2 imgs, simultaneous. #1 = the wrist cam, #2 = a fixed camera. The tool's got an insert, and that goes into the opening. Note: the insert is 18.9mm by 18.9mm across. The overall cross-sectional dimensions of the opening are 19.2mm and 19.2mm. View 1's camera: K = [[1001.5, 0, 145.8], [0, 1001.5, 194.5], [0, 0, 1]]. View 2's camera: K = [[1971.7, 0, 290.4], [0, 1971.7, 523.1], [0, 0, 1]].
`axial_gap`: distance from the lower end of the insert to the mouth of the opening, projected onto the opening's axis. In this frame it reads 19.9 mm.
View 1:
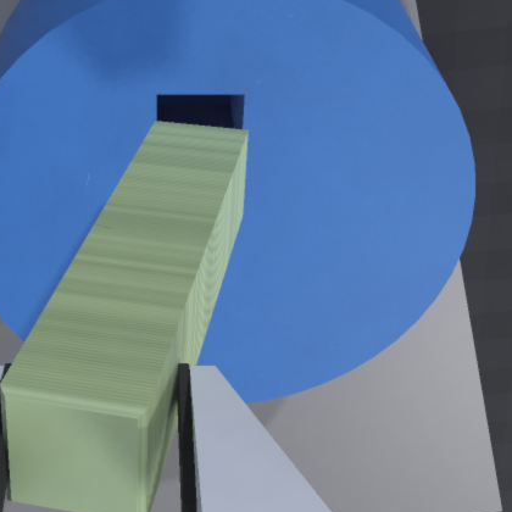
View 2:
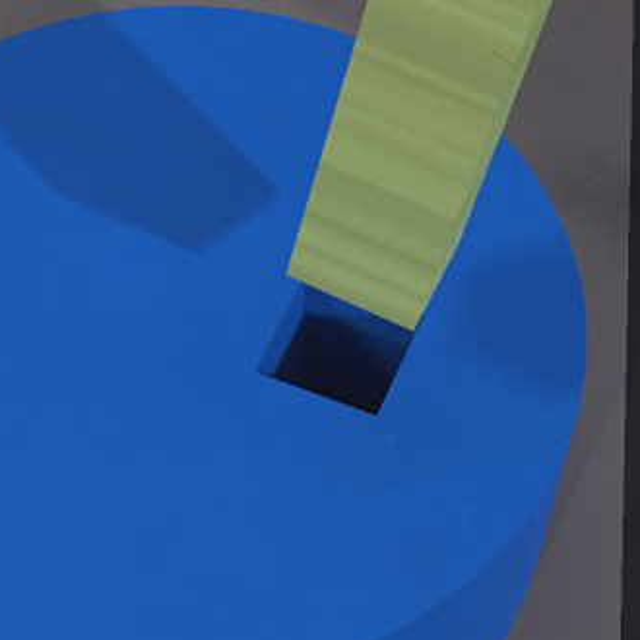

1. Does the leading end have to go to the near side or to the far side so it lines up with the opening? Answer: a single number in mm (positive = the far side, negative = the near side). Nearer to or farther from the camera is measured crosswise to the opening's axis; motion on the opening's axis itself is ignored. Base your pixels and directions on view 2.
0
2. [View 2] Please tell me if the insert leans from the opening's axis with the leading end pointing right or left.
left
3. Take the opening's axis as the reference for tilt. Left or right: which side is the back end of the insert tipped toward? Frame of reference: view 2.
Right
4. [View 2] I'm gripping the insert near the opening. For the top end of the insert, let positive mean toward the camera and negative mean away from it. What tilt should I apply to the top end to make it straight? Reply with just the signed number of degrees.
10
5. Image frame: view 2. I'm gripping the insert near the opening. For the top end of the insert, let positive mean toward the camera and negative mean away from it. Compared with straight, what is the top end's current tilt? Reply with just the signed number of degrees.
-10
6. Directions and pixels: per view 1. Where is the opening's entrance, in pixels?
(199, 132)
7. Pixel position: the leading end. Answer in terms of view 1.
(200, 166)
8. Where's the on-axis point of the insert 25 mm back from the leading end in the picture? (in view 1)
(176, 222)
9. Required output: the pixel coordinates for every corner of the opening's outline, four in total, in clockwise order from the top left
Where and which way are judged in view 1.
(156, 94), (244, 94), (240, 169), (156, 169)
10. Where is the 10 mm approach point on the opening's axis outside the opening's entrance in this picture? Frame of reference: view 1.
(201, 155)
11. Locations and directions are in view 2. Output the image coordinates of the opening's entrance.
(340, 343)
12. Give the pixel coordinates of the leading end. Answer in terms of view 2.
(371, 266)
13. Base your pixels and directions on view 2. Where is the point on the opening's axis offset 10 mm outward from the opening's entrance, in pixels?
(342, 304)
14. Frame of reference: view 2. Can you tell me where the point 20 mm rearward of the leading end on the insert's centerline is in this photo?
(408, 157)
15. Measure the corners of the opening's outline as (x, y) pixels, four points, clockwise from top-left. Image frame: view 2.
(305, 273), (424, 315), (376, 416), (254, 371)
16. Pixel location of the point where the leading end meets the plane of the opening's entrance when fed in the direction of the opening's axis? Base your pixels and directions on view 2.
(364, 347)
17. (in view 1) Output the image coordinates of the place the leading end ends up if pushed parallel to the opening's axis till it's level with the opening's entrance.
(196, 119)
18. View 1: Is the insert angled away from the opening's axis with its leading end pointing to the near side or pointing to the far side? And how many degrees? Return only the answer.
8° to the far side
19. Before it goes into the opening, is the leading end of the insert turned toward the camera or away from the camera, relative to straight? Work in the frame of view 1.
away
